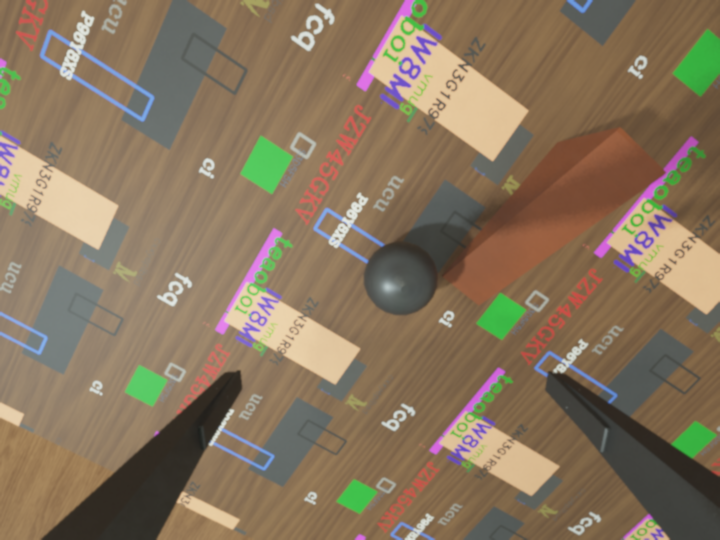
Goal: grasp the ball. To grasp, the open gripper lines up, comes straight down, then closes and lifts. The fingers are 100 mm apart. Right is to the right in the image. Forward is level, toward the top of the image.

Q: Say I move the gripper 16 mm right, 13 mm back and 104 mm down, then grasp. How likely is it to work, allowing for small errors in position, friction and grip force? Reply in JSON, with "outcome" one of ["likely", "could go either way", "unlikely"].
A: {"outcome": "unlikely"}

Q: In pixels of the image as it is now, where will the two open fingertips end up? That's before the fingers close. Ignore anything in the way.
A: [325, 306] and [480, 306]

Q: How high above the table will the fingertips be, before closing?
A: 11 mm
